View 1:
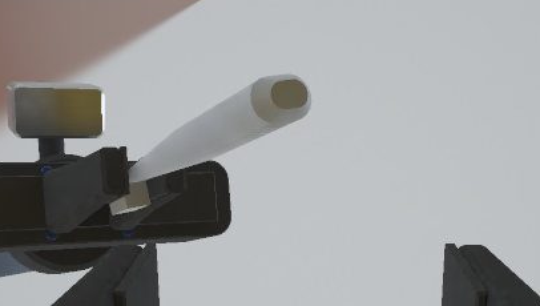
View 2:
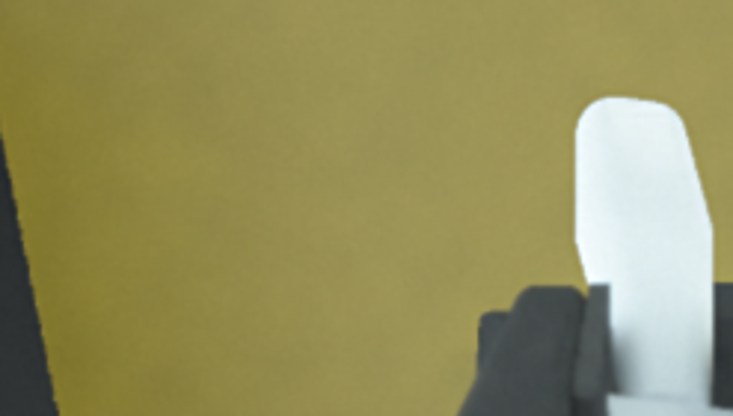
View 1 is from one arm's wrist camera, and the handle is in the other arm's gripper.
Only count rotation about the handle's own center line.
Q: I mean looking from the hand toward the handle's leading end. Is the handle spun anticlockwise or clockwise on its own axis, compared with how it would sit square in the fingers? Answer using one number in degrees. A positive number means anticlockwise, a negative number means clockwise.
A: -9

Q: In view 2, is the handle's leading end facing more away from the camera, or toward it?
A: away

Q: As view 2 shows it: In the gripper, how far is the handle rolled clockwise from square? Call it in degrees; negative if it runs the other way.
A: 9
